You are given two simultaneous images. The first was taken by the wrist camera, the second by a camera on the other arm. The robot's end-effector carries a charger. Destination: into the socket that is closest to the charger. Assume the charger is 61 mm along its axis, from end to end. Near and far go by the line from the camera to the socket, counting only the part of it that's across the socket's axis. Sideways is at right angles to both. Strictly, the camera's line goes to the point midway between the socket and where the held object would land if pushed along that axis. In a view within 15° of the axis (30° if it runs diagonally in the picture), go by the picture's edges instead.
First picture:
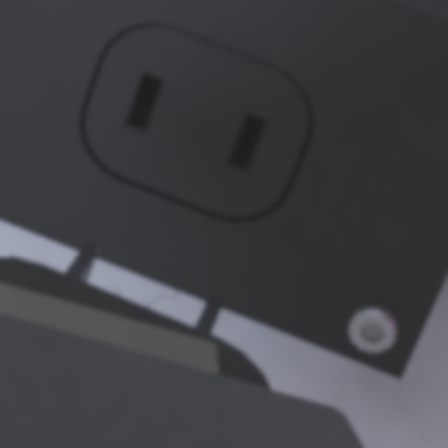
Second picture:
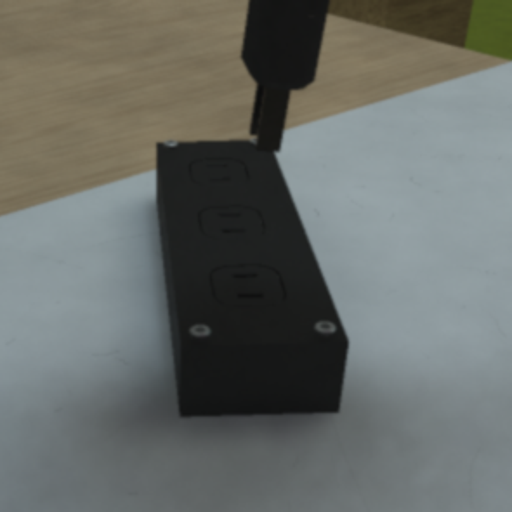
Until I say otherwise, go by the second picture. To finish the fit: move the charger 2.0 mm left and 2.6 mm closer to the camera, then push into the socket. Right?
Not yet. That move goes the wrong way. Tilt the charger's back end 6° left and 3° closer to the camera, pivoting on its tip. Move the charger 2.0 mm left and 2.6 mm farther from the camera. Then guide it straight in.
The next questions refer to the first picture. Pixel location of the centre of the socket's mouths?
x=195, y=124
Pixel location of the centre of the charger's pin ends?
x=145, y=297
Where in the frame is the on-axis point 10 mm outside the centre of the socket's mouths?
x=178, y=159
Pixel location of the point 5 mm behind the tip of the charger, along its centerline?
x=133, y=318
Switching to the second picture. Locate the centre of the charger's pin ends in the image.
x=263, y=143
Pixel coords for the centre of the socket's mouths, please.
x=247, y=285
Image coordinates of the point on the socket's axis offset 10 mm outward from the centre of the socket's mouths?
x=249, y=253
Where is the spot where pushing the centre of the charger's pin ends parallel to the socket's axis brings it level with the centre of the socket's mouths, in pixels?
x=253, y=289
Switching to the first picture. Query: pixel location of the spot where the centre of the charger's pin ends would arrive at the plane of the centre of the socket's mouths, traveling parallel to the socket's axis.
x=223, y=121
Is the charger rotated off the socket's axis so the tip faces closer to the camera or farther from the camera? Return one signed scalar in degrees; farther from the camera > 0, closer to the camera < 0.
+6
